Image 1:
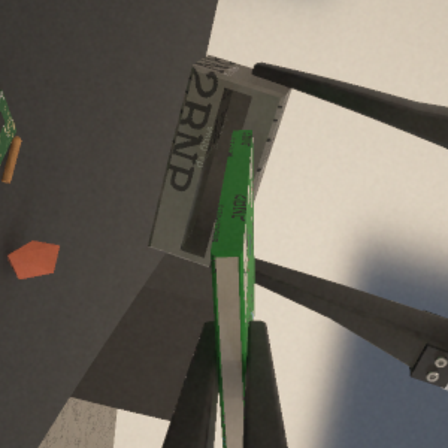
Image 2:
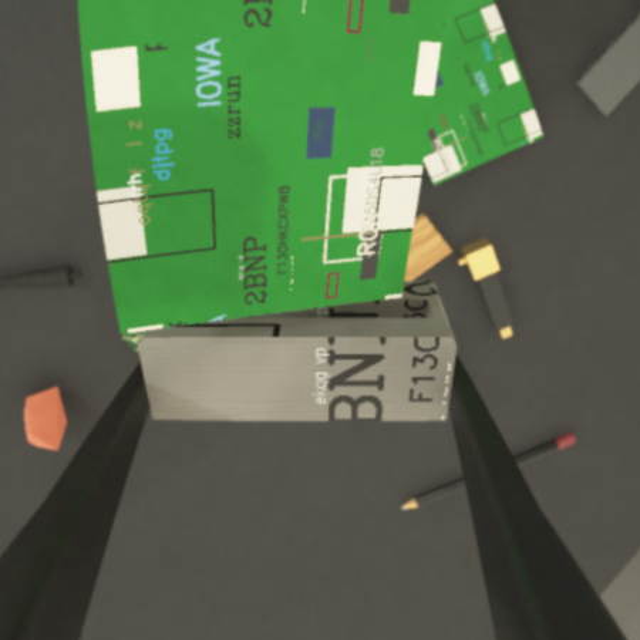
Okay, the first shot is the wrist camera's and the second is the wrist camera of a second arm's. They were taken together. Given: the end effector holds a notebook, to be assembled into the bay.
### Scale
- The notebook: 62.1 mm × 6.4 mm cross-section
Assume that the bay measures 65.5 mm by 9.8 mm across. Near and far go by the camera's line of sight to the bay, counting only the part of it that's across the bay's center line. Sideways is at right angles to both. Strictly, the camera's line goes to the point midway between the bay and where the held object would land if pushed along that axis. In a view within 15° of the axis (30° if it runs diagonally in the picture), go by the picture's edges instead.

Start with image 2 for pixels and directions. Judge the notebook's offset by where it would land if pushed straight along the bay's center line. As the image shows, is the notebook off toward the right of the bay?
No
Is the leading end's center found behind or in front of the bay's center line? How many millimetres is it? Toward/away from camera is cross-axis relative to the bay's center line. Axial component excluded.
14.6 mm in front
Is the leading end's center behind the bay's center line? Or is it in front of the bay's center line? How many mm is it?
14.6 mm in front
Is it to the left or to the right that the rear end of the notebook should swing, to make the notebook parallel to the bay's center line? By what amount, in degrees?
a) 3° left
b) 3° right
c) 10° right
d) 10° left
a
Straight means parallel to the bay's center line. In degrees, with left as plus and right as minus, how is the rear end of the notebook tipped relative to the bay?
-3°
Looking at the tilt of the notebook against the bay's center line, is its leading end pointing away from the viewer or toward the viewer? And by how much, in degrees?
9° away
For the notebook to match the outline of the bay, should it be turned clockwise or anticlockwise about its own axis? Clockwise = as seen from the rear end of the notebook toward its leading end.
clockwise
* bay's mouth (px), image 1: (213, 177)
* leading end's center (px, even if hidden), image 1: (244, 216)
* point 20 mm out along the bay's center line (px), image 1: (198, 198)
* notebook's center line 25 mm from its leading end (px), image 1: (241, 247)
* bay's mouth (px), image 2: (298, 308)
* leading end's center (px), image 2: (263, 307)
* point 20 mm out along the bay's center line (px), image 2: (296, 231)
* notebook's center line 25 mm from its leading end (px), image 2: (264, 203)
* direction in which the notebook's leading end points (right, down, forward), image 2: [-0.07, 0.75, 0.65]
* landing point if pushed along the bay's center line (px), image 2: (265, 339)
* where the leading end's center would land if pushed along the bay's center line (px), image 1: (248, 207)
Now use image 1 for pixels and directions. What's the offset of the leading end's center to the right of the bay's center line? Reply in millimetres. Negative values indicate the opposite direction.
16.3
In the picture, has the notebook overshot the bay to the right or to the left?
It has overshot to the right.
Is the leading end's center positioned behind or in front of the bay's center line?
behind
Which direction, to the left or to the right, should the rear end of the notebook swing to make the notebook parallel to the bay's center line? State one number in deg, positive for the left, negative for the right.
8
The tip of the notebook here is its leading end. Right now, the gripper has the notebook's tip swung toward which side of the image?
Left
